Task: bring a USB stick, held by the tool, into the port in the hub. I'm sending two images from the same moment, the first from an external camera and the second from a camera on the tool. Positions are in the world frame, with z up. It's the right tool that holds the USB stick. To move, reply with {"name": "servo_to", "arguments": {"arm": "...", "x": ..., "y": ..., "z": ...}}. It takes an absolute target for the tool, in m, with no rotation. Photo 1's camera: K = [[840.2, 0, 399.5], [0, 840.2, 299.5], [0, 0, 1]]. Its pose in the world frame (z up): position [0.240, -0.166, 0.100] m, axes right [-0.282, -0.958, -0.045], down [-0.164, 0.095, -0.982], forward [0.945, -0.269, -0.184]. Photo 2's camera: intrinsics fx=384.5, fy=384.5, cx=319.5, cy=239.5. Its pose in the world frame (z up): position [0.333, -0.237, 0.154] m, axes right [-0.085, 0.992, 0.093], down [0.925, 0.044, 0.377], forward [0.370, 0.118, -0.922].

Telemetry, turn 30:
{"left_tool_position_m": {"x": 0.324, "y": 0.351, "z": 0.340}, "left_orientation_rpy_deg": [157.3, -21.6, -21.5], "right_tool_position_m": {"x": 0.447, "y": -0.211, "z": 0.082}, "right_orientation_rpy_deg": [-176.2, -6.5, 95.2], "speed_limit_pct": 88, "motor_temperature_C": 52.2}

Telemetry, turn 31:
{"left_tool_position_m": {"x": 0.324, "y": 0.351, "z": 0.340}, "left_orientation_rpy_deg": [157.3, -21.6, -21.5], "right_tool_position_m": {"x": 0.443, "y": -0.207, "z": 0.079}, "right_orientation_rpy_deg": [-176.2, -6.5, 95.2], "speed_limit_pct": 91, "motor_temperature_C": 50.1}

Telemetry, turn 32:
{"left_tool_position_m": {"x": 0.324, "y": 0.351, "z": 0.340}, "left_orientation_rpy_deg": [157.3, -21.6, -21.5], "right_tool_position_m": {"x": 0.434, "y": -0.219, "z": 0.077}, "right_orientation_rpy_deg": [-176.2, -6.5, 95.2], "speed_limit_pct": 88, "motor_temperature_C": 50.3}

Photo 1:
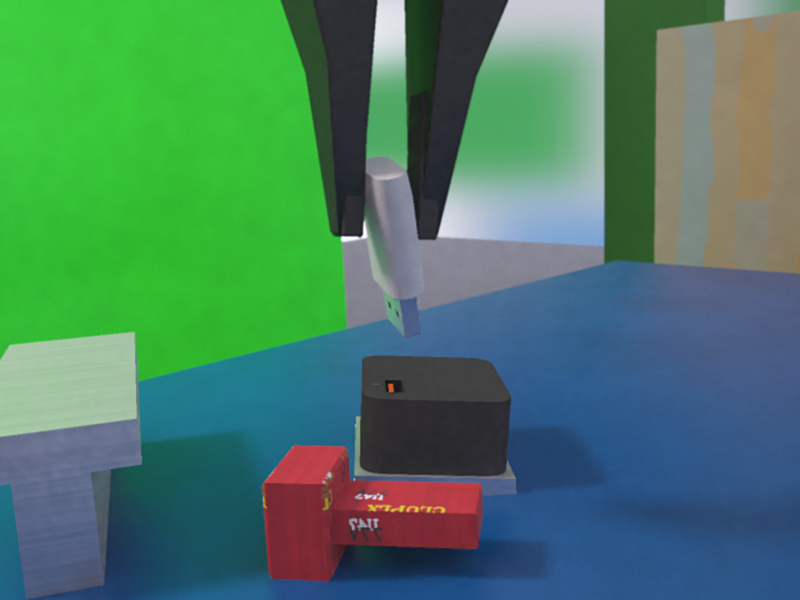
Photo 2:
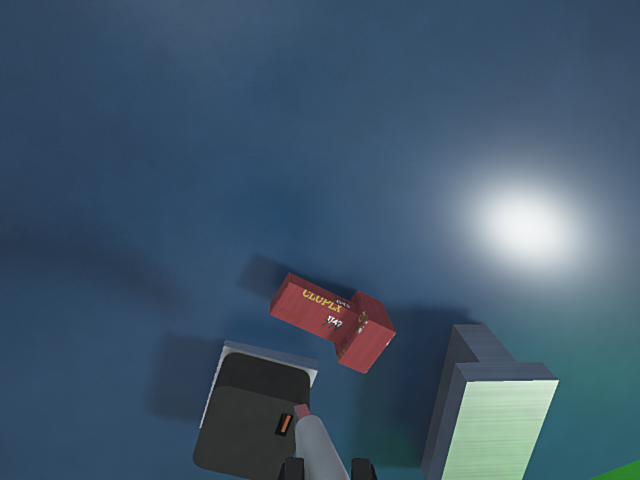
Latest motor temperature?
50.3 C

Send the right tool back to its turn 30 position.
{"name": "servo_to", "arguments": {"arm": "right", "x": 0.447, "y": -0.211, "z": 0.082}}
